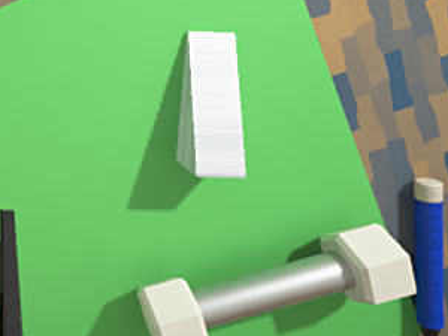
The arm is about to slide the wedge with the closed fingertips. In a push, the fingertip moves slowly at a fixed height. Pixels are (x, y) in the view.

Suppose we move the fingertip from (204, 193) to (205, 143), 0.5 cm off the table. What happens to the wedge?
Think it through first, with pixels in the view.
In the view, it goes mostly up.
The center of mass is at (209, 119). Projected to the push's height, it's at (205, 117).
The push's line passes through the center of mass.
Pushing up, through the center of mass, slides it with almost no turn.
Answer: It slides along with almost no turn.
